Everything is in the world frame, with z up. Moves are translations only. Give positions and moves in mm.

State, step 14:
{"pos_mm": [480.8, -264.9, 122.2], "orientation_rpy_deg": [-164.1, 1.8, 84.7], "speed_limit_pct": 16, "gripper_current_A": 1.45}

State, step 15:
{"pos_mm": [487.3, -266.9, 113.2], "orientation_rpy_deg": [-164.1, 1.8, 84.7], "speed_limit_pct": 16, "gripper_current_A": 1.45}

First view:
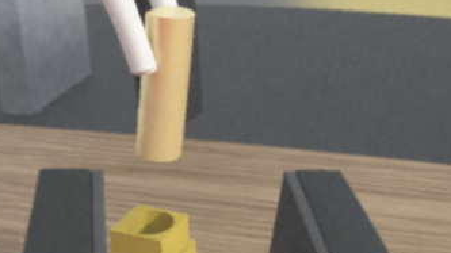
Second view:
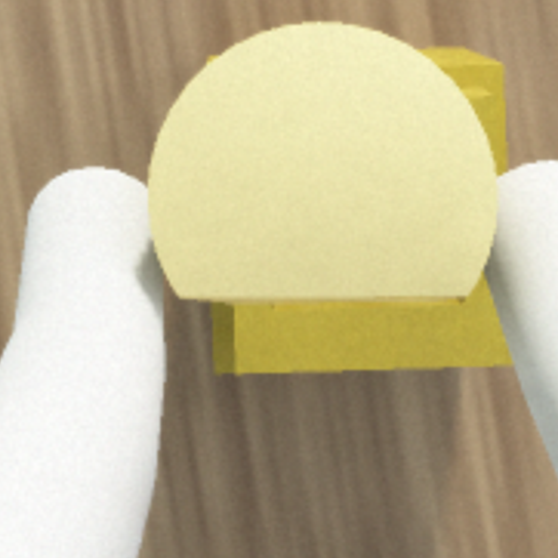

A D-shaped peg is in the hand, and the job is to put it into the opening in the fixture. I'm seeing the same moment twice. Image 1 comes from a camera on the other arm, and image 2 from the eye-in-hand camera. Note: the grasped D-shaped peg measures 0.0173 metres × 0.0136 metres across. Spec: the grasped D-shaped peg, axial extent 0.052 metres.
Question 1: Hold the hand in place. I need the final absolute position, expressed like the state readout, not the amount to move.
[487.3, -266.9, 113.2]
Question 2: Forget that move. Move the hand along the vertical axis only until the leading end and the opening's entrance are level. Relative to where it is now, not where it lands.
[0.0, 0.0, -28.1]
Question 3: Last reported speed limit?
16%
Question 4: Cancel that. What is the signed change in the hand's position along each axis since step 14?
[6.5, -2.0, -9.0]
